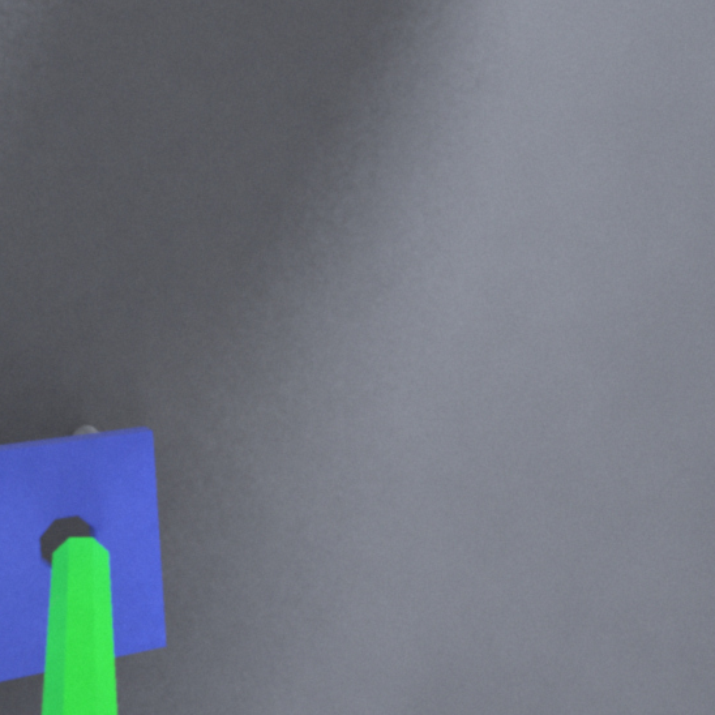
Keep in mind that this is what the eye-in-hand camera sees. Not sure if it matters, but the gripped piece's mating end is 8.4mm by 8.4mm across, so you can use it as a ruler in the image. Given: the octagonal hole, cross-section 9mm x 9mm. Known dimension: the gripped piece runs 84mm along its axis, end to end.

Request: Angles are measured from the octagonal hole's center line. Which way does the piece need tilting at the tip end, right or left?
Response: Left

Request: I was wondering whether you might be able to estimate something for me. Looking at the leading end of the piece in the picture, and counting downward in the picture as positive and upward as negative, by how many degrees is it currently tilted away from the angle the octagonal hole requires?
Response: -9°
